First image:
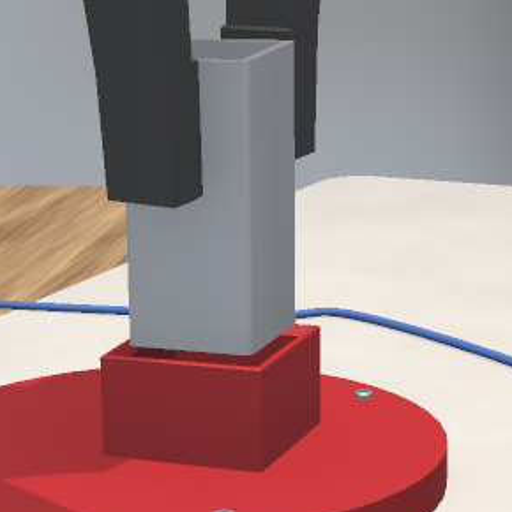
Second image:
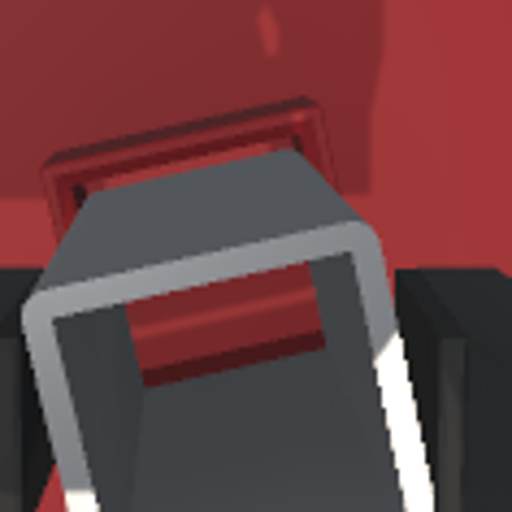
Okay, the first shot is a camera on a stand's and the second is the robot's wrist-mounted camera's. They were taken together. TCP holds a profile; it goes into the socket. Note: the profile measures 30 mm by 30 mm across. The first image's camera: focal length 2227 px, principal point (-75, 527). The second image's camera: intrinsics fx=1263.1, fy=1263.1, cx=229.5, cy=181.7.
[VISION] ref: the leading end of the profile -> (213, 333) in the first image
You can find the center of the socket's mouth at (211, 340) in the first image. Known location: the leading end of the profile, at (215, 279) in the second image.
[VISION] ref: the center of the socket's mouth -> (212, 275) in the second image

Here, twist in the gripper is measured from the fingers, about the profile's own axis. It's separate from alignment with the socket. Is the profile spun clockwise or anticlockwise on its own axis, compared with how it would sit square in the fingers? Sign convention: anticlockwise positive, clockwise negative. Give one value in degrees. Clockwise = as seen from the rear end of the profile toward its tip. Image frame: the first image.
12.5

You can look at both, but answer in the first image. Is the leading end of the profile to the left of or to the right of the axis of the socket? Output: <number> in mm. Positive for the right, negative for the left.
0

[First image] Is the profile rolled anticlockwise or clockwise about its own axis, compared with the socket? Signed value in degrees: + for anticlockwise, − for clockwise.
0.0

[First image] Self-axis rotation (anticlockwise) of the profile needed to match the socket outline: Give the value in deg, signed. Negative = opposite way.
0.0
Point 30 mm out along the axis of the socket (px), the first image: (209, 212)
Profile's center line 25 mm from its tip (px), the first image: (211, 226)
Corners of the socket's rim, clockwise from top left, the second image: (70, 187), (301, 135), (350, 360), (124, 412)
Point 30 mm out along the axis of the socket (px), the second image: (219, 326)
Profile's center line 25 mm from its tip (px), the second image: (220, 321)
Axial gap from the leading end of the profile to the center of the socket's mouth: 2 mm
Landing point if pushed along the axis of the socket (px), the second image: (215, 276)
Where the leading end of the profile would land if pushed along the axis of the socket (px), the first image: (213, 340)
